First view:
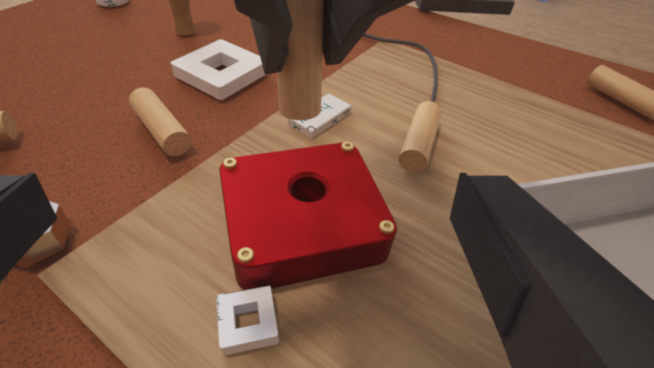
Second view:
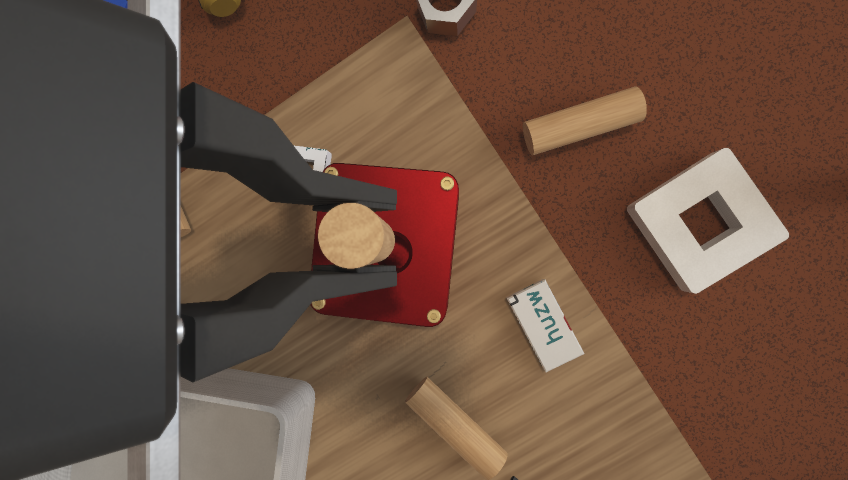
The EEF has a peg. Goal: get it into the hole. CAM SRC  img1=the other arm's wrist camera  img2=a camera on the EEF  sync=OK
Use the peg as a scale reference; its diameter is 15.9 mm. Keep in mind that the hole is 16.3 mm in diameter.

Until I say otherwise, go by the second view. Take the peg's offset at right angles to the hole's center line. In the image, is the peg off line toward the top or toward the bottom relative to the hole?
Toward the top
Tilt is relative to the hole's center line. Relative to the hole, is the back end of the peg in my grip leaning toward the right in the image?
Yes
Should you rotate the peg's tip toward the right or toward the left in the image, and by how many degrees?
Toward the right, 5.7°
